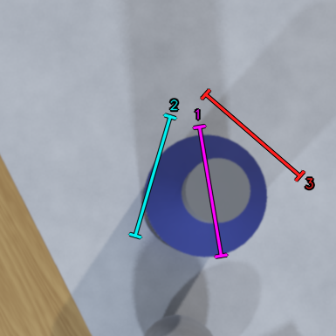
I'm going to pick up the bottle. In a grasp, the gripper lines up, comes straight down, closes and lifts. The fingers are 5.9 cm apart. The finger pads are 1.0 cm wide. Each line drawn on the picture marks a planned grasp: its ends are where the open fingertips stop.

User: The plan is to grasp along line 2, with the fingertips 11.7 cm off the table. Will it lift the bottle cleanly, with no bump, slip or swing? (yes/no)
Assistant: no
